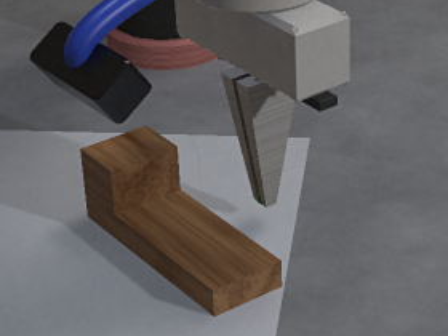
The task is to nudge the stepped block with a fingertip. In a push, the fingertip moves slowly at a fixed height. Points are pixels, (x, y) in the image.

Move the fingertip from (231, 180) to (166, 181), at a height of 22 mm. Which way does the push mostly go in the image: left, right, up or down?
left

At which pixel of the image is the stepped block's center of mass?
(164, 216)

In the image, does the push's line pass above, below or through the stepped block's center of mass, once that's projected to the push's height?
Above it

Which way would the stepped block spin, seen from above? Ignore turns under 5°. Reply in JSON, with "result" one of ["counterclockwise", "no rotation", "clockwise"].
{"result": "counterclockwise"}
